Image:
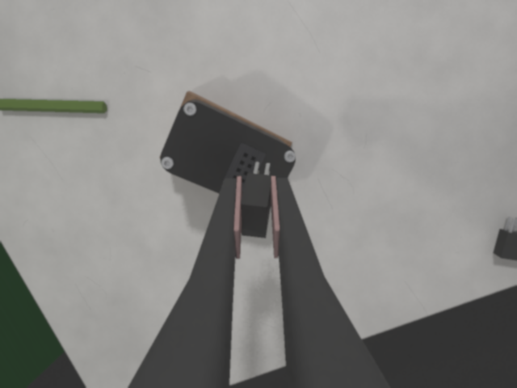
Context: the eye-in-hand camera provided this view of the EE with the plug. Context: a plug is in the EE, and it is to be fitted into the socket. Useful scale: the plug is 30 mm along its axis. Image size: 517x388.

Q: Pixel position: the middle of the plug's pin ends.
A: (262, 175)
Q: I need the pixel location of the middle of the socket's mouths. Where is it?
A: (244, 168)
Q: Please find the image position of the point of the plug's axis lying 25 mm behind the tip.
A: (255, 213)
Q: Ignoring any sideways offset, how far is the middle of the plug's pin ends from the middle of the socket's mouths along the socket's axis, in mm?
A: Hard to tell from nearly end-on: roughly 41 to 63 mm. A look from the side would help.
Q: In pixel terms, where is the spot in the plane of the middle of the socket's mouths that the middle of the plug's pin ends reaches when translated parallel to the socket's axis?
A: (251, 158)
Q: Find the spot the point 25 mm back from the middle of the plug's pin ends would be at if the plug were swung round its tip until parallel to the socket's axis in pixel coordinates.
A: (271, 190)
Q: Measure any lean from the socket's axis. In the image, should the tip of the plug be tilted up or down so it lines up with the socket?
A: down
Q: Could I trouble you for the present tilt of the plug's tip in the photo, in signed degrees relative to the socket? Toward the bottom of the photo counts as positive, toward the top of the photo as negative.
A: -27°
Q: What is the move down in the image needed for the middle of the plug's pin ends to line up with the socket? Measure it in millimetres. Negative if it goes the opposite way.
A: 6.1
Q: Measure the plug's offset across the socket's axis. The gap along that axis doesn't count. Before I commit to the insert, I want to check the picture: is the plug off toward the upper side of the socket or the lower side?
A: It's off toward the upper side in the picture.
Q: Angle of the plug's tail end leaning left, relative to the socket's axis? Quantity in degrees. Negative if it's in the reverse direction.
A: 15
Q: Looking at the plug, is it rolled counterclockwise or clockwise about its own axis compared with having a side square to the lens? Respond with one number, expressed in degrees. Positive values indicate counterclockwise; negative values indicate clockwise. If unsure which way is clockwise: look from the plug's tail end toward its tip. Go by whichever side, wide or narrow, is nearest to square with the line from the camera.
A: 7
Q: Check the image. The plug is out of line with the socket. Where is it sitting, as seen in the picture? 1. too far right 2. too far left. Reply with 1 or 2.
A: 1
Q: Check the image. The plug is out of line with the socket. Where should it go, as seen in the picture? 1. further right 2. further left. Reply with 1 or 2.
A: 2
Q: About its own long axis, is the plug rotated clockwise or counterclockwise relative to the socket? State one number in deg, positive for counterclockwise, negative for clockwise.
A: 25
